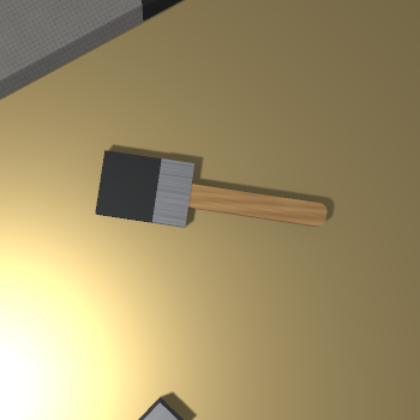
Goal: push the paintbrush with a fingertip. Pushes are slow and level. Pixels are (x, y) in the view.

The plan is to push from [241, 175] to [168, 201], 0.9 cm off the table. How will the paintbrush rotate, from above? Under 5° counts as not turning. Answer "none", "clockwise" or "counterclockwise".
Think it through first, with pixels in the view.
In the view, it goes mostly left.
The center of mass is at [188, 195].
The push's line passes through the center of mass.
Pushing left, through the center of mass, slides it with almost no turn.
Answer: none
